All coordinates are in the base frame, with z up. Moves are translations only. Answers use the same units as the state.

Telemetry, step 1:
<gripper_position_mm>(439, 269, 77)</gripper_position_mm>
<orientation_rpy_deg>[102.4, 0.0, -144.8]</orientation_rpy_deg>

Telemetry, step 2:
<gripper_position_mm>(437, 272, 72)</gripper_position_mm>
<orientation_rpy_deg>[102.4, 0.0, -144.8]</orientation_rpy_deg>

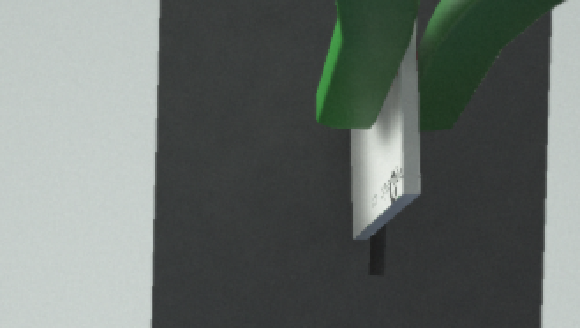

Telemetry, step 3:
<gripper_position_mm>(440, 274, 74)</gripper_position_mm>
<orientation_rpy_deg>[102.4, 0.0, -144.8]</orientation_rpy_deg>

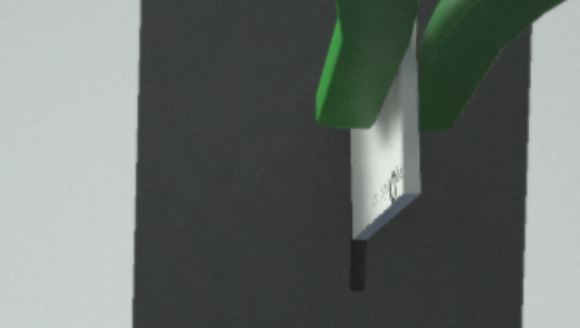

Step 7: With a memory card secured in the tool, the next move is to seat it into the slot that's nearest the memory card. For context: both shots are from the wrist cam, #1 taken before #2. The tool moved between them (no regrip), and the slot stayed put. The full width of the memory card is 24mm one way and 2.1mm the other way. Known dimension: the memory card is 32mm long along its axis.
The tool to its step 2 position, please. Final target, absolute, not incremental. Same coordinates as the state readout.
(437, 272, 72)
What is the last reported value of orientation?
[102.4, 0.0, -144.8]
